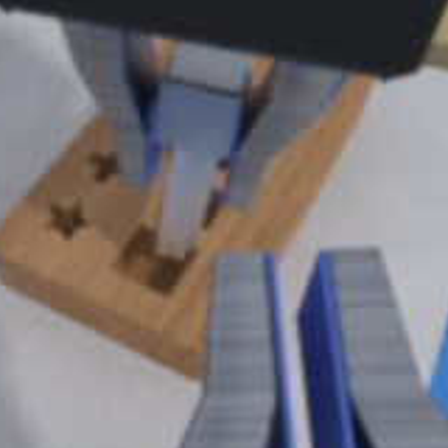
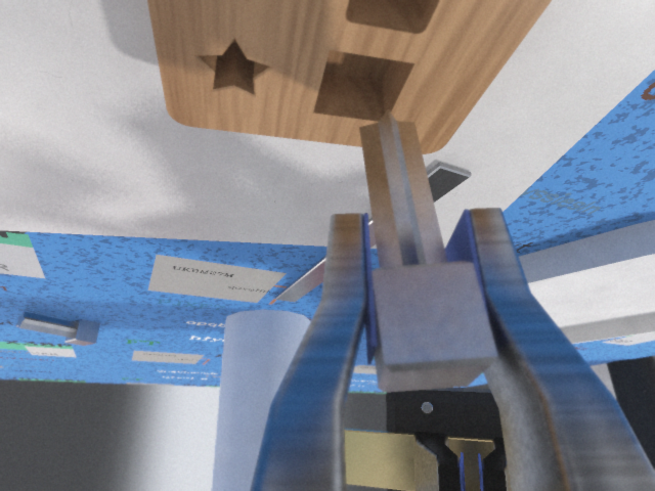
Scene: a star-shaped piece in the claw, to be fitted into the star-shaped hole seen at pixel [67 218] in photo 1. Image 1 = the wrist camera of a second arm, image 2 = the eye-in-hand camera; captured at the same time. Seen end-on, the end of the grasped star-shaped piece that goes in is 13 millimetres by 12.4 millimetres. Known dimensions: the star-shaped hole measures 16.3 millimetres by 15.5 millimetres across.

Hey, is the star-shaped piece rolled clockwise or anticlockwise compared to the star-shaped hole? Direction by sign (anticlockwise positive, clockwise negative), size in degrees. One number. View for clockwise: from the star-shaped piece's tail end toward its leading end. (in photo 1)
15
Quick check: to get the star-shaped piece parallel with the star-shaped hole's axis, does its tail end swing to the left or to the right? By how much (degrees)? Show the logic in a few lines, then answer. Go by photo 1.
Leading end at (173, 244)
50 mm back along its center line: (203, 95)
If it were straight, that would be at (188, 105)
The difference has a component of 16.4 px to the right
At about 4.47 px/mm, that's 16.4 / 4.47 = 3.7 mm
Its tail end leans asin(3.7 / 50) = 4° that way, so its leading end points to the left
Answer: 4° left
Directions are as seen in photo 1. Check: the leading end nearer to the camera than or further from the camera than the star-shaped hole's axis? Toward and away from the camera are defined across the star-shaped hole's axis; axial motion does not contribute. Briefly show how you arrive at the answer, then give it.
Photo 1: leading end at (173, 244), star-shaped hole at (67, 218)
Photo 2: leading end at (386, 131), star-shaped hole at (234, 71)
Let g be the gap along the axis, d the offset away from photo 1's camera, and s the offset to the right in photo 1
s ≈ 31.2 mm
In photo 1 it looks -9.5 mm out along the axis: 0.65 g + 0.76 d - 0.08 s = -9.5
In photo 2 it looks 6.7 mm out along the axis: 0.69 g - 0.6 d - 0.4 s = 6.7
Solving: g = 11.3 mm, d = -18.9 mm
Answer: Nearer
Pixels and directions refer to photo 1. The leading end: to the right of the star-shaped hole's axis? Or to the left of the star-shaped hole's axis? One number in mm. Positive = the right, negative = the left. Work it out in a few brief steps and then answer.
Leading end at (173, 244), star-shaped hole at (67, 218)
Gap along the axis ≈ 11.5 mm
Pushed straight in, it lands at (170, 268)
Its miss has a component of 103.6 px to the right
Scale that way ≈ 3.32 px/mm
Offset = 103.6 / 3.32 = 31.2 mm
Answer: 31.2
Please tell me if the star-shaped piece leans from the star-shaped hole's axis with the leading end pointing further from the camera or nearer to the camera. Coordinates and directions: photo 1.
Nearer
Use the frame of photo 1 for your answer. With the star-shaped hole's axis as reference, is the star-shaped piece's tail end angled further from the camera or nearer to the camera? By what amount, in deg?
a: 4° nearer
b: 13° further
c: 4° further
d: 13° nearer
c
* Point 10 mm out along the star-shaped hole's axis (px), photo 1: (65, 197)
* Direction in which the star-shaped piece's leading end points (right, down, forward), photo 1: [-0.10, 0.60, 0.79]
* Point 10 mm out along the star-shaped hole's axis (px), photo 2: (230, 104)
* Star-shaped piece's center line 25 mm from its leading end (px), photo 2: (402, 218)
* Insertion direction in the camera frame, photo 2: [-0.01, -0.91, 0.42]
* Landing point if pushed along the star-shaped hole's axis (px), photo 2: (382, 94)
